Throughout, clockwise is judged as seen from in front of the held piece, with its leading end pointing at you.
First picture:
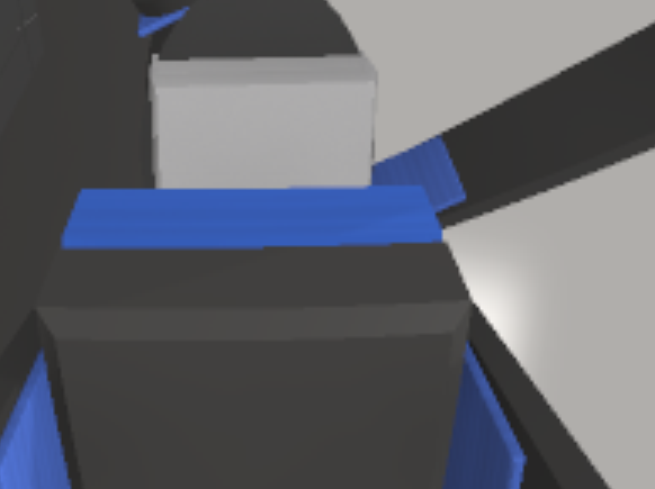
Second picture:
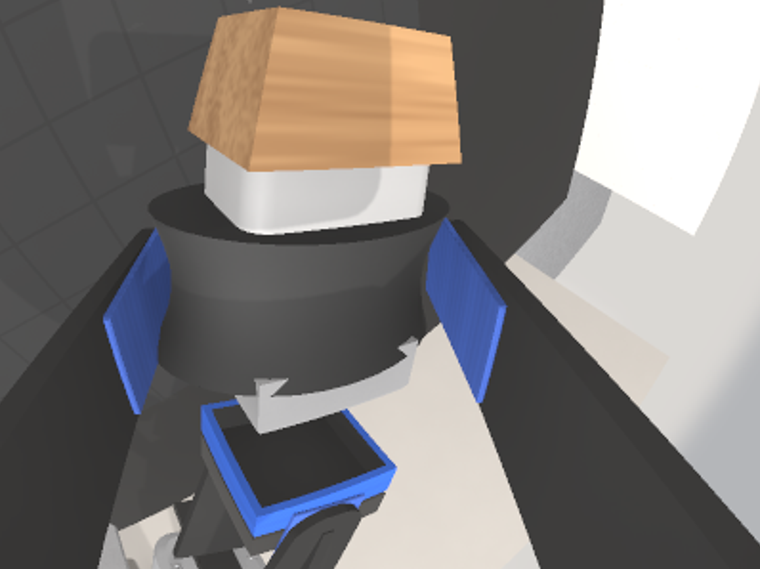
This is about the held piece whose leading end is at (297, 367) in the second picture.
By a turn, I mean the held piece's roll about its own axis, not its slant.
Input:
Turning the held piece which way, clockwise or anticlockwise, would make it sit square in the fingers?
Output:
Anticlockwise

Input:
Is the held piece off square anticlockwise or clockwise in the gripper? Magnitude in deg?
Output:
Clockwise, 27.5°

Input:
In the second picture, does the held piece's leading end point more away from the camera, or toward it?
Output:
Away
